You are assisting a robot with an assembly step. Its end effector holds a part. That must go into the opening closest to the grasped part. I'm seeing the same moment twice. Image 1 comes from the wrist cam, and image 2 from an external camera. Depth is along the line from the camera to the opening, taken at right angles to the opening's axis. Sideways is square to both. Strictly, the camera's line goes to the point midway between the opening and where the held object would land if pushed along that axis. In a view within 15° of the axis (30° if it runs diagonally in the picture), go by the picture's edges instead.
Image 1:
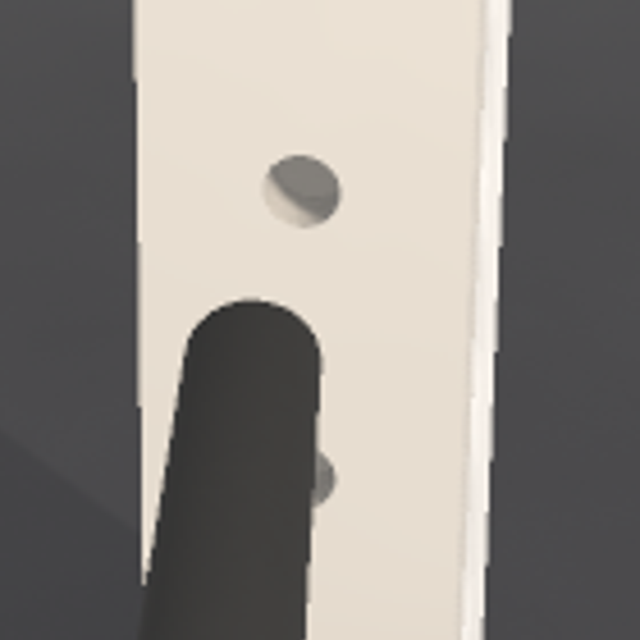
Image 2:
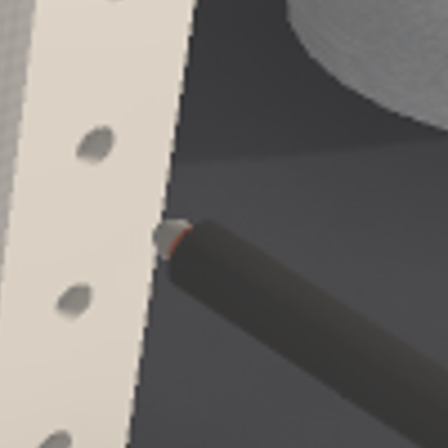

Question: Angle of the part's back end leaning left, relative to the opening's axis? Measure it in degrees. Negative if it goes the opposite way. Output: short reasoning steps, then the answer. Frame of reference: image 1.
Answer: Leading end at [257, 323]
30 mm back along its center line: [225, 599]
If it were straight, that would be at [160, 594]
The difference has a component of 63.5 px right
At about 19.68 px/mm, that's 63.5 / 19.68 = 3.2 mm
Its back end leans asin(3.2 / 30) = 6° that way, so its leading end points left
So: -6
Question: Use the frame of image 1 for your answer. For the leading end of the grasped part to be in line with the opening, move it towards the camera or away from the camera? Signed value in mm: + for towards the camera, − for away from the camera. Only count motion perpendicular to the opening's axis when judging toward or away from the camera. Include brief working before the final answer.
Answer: Image 1: leading end at [257, 323], opening at [301, 191]
Image 2: leading end at [162, 231], opening at [95, 146]
Let g be the gap along the axis, d the offset away from image 1's camera, and s the offset to the right in image 1
s ≈ 0.2 mm
In image 1 it looks 8.6 mm out along the axis: 0.43 g + 0.9 d = 8.6
In image 2 it looks 11.3 mm out along the axis: 0.79 g + 0.28 d + 0.55 s = 11.3
Solving: g = 13.0 mm, d = 3.4 mm
So: +3.4
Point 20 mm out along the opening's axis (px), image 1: [251, 330]
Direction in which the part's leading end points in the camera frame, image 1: [-0.03, -0.36, 0.93]
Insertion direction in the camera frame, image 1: [0.09, -0.35, 0.93]
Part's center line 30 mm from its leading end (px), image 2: [376, 370]
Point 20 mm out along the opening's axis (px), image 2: [214, 238]
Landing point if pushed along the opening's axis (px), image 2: [86, 172]
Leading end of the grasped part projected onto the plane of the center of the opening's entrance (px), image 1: [289, 234]
